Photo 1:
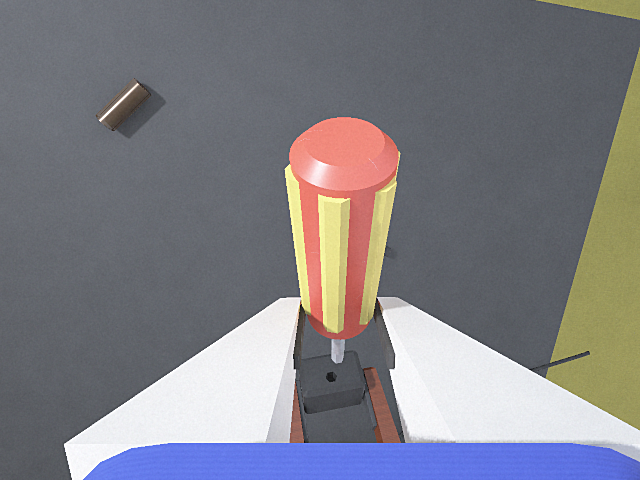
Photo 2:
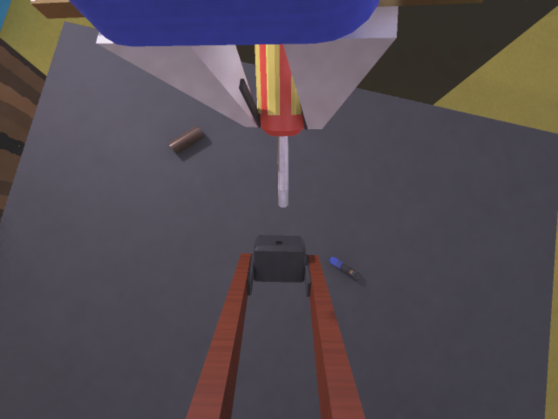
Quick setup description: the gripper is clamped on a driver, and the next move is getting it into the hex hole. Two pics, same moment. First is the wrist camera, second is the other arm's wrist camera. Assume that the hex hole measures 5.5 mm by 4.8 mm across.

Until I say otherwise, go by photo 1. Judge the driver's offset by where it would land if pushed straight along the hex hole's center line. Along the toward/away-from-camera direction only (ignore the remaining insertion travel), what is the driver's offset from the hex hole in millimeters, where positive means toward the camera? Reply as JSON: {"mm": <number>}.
{"mm": 2.7}
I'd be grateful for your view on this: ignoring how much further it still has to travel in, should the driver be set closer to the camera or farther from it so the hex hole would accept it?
farther
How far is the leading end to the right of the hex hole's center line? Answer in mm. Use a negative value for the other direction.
2.5
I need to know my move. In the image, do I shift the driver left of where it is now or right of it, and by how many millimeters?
Left of it, 2.5 mm
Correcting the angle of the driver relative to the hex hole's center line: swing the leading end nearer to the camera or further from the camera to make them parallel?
Nearer
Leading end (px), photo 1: (337, 358)
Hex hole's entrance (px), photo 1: (331, 376)
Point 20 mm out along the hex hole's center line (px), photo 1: (331, 355)
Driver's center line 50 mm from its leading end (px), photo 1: (339, 296)
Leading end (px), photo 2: (283, 206)
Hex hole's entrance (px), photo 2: (279, 242)
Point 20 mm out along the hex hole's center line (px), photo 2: (279, 210)
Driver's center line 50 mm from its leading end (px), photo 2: (282, 109)
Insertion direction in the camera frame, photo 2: [-0.02, 0.94, 0.33]
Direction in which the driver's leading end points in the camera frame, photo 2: [0.01, 0.91, 0.42]
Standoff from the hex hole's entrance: 23.5 mm
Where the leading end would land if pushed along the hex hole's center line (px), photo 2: (282, 245)
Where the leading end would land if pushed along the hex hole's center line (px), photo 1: (336, 382)
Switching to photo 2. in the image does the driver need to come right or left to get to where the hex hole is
left
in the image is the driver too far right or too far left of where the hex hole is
too far right
